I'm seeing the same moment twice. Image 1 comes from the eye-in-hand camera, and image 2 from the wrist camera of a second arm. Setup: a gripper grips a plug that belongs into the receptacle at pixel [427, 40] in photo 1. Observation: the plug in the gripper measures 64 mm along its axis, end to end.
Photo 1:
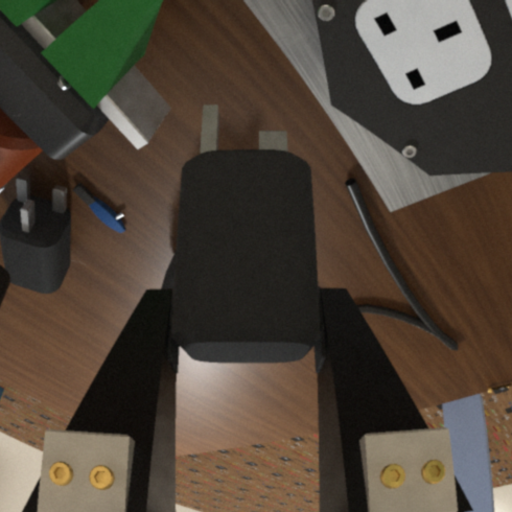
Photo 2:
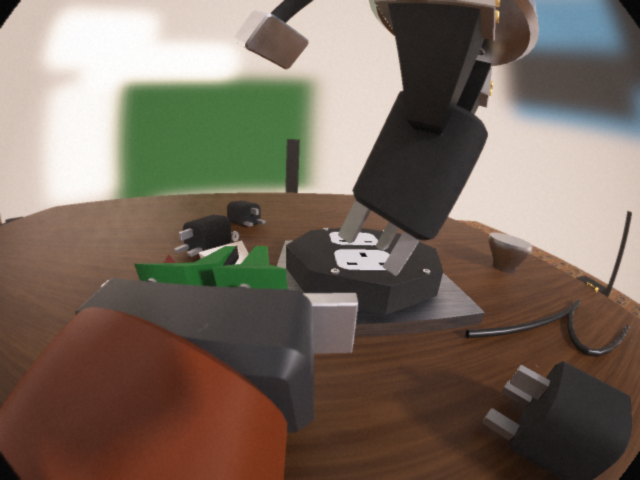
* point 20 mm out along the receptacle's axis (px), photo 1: (442, 64)
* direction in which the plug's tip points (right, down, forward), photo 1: [0.00, -0.95, 0.30]

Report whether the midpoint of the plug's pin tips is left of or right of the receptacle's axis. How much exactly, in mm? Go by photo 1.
left, 59 mm

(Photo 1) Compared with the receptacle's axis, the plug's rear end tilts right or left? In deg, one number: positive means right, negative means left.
0.9
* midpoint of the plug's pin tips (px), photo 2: (375, 250)
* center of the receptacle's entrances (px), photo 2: (365, 258)
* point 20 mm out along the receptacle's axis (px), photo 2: (368, 230)

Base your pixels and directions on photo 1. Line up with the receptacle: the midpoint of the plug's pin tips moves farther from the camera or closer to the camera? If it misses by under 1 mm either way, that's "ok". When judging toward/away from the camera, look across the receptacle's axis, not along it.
closer
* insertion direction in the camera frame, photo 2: [-0.04, 0.95, 0.30]
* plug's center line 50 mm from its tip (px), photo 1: (246, 298)
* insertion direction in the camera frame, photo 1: [0.11, -0.78, 0.62]
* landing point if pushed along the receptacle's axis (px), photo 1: (256, 92)
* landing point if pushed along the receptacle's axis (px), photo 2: (367, 305)

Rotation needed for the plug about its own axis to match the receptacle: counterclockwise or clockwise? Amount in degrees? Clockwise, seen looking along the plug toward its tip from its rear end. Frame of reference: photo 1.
counterclockwise, 36.8°

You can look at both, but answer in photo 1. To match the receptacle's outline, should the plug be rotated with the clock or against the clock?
against

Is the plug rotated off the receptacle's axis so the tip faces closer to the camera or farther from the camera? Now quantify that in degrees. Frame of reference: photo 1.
closer, 22.2°

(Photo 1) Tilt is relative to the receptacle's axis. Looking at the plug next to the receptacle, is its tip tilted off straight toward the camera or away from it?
Its tip is tilted off toward the camera.
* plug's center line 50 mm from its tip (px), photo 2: (432, 144)
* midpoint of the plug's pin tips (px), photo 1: (247, 133)

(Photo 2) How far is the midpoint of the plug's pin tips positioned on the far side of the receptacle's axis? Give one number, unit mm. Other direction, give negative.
-60
